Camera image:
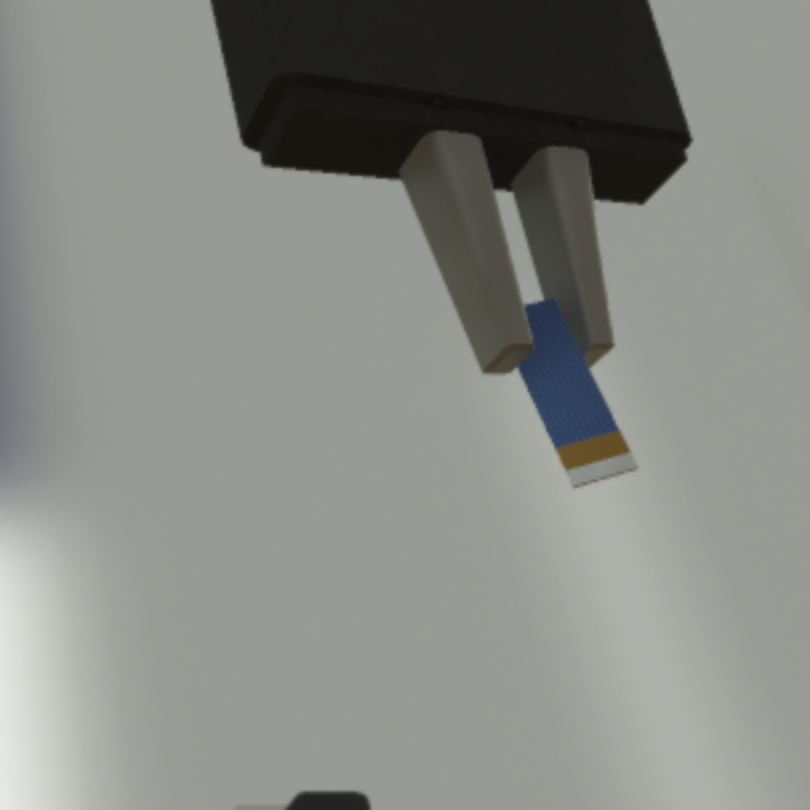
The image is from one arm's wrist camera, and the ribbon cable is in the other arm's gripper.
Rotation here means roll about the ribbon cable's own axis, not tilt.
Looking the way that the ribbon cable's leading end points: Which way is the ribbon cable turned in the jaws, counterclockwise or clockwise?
clockwise
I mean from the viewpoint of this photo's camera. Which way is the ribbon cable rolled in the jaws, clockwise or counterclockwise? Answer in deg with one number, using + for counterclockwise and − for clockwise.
20
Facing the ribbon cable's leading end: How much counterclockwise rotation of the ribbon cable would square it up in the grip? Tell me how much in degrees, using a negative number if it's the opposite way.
-20
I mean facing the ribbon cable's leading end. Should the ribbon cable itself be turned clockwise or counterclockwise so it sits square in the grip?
clockwise
